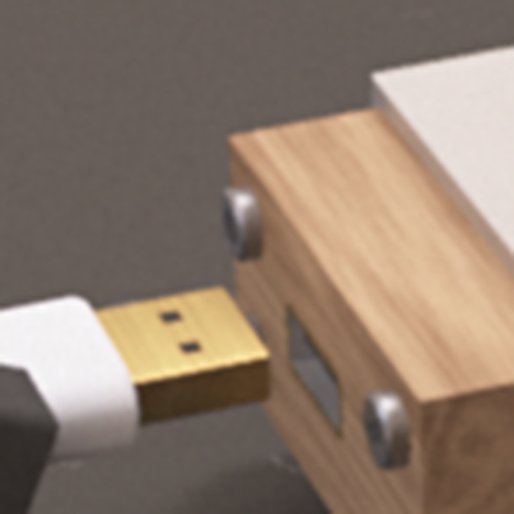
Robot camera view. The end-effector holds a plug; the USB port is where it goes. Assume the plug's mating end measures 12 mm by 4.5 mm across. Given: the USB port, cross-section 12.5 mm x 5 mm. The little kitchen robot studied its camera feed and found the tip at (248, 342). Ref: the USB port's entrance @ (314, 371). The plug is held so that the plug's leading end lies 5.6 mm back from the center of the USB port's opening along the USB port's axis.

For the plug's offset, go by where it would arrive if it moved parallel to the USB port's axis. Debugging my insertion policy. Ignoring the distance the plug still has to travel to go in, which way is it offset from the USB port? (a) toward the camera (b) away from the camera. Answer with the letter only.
a
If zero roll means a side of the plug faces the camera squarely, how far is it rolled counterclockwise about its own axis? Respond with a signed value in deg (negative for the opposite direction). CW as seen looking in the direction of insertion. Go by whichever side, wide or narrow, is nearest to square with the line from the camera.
-31
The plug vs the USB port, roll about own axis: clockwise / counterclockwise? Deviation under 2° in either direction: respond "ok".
ok
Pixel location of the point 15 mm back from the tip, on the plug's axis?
(72, 377)
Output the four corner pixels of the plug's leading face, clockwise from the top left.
(224, 285), (270, 353), (272, 401), (226, 332)
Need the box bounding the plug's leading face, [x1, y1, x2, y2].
[224, 285, 272, 401]
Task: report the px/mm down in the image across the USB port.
12.1
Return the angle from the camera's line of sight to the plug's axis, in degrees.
75°
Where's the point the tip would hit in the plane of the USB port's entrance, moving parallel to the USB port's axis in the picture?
(312, 329)
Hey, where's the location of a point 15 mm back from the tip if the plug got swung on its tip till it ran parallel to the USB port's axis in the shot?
(73, 378)
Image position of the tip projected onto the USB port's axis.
(250, 384)
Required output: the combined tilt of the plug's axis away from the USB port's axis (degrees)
0°
